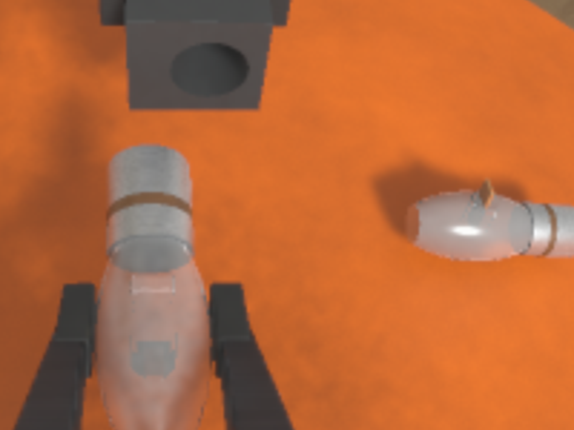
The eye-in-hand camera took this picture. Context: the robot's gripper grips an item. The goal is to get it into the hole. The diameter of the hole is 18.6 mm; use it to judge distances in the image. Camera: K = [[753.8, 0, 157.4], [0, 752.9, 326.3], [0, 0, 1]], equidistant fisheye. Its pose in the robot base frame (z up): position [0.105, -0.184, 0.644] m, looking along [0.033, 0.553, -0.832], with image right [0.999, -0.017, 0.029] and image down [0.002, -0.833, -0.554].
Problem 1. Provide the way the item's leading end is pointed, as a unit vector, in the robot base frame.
[-0.02, 0.98, 0.20]
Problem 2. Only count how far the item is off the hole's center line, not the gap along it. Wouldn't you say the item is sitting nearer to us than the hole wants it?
No
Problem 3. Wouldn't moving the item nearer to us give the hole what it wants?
Yes
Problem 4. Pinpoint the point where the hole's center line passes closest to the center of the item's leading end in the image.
(215, 148)
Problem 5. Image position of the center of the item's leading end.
(148, 167)
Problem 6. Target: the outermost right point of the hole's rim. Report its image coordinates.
(248, 69)
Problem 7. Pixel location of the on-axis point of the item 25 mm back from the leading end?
(151, 266)
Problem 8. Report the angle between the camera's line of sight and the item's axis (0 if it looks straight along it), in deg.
56
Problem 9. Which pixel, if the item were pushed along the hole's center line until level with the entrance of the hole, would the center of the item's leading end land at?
(147, 90)
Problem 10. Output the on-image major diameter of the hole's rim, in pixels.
79
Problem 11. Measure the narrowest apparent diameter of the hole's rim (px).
54
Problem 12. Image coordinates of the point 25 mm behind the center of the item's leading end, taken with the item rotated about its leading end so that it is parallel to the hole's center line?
(148, 264)
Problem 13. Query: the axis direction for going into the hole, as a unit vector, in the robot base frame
[0.00, 0.99, 0.16]
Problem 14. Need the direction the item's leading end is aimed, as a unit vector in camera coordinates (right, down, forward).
[-0.03, -0.93, 0.37]
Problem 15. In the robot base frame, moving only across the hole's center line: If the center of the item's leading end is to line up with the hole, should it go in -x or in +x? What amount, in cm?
1.43 cm +x
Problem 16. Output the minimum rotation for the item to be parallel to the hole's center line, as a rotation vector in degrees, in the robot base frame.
[-3, 0, -1]
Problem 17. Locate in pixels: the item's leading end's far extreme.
(150, 188)
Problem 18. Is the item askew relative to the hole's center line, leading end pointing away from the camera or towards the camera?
Towards
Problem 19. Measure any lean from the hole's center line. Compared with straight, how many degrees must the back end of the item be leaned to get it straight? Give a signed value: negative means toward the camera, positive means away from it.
-3°
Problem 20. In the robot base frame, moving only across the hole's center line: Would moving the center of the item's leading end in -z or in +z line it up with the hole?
+z
